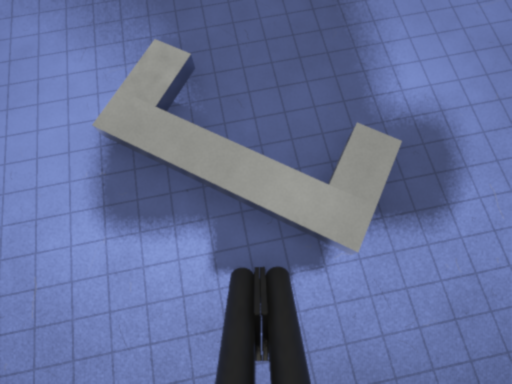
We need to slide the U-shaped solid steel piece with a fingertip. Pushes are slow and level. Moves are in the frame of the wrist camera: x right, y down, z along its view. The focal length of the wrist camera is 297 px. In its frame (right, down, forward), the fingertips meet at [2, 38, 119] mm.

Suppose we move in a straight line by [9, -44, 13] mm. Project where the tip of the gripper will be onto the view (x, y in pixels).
[280, 177]

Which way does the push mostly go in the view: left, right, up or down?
up

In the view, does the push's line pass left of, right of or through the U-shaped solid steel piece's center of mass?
Right of it

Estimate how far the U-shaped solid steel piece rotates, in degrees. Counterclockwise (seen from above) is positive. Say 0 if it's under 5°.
18
